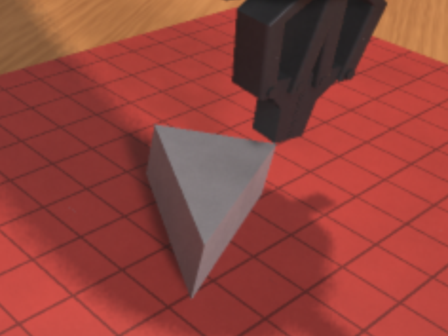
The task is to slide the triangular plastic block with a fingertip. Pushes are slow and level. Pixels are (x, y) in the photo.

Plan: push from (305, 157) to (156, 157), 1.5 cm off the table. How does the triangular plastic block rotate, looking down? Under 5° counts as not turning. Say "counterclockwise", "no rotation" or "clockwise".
counterclockwise
